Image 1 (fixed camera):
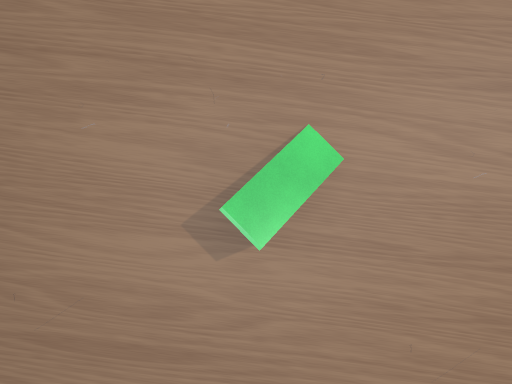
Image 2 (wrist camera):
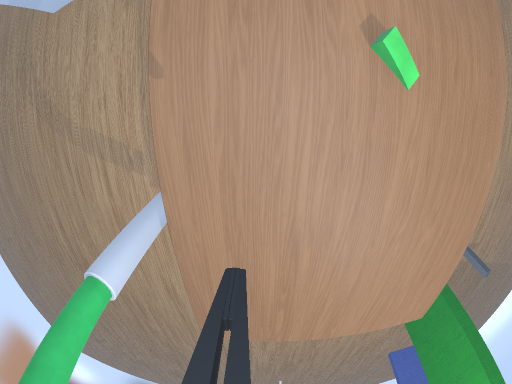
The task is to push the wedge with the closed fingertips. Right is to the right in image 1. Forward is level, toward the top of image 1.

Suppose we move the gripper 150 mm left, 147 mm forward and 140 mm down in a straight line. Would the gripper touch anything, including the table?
No.
